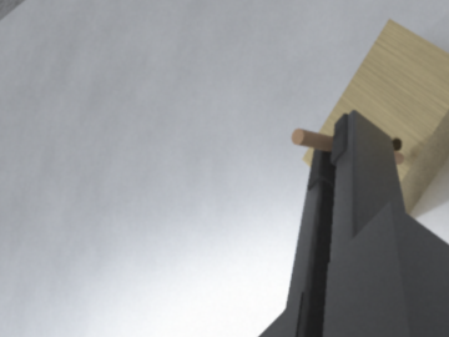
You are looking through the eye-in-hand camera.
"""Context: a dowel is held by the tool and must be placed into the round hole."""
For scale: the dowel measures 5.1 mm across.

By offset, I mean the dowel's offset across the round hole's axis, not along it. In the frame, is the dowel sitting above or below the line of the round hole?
Below
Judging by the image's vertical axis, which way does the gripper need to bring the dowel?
Up
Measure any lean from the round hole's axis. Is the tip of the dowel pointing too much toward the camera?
Yes
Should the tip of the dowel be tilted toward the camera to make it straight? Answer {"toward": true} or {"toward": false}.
{"toward": false}
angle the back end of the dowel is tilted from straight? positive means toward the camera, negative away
-3°
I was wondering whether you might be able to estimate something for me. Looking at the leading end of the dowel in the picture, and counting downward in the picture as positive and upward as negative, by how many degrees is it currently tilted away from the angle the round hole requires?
+2°
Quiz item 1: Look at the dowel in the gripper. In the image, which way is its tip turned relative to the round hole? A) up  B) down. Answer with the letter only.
B
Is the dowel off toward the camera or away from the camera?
toward the camera
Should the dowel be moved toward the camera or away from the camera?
away from the camera
